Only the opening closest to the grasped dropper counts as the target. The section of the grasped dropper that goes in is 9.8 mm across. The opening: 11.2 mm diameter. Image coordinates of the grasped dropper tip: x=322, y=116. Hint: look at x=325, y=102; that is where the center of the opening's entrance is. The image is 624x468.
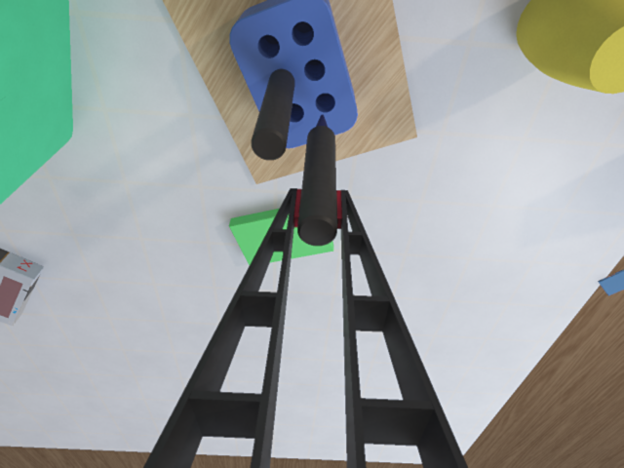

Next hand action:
Shift the grasped dropper 1.8 mm right and 4.0 mm towards the camera. Then slide it straight in.
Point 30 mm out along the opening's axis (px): x=326, y=126
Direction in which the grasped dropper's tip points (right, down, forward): [0.04, -0.64, 0.77]
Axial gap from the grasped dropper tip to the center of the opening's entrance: 8.3 mm
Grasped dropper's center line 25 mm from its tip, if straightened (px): x=322, y=136
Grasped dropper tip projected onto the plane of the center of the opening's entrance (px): x=322, y=110
